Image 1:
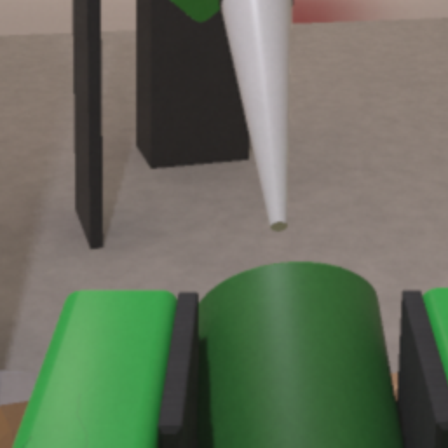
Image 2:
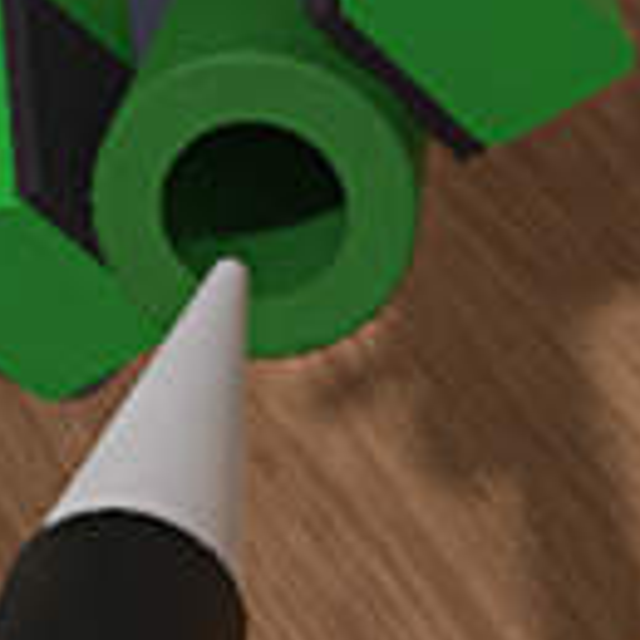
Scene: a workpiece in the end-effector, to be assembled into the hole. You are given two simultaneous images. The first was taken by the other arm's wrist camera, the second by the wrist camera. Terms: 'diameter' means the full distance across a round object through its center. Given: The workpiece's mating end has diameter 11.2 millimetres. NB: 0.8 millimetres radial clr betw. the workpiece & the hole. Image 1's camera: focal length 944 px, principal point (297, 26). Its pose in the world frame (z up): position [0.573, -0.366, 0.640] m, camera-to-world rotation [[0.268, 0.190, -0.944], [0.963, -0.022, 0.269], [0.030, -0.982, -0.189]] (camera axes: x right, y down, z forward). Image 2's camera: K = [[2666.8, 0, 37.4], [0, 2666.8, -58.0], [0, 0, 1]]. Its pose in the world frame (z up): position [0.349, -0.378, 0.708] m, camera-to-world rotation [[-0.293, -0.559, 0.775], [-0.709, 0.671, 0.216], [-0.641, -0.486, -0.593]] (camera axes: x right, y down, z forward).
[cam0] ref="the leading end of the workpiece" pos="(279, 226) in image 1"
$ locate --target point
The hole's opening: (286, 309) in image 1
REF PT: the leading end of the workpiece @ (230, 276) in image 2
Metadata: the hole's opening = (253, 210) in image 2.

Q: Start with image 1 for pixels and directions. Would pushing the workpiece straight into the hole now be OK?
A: Yes. It's lined up and straight, so guide it straight in.
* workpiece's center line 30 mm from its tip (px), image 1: (262, 56)
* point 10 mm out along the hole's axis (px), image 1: (279, 237)
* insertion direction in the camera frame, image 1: [0.10, 0.70, -0.71]
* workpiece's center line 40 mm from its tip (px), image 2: (130, 598)
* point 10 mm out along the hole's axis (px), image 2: (235, 268)
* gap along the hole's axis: 11.5 mm
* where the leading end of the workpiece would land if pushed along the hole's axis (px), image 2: (251, 208)
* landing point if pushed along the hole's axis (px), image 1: (287, 308)
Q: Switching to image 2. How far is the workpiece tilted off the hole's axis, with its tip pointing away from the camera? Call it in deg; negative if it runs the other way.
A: 0.0
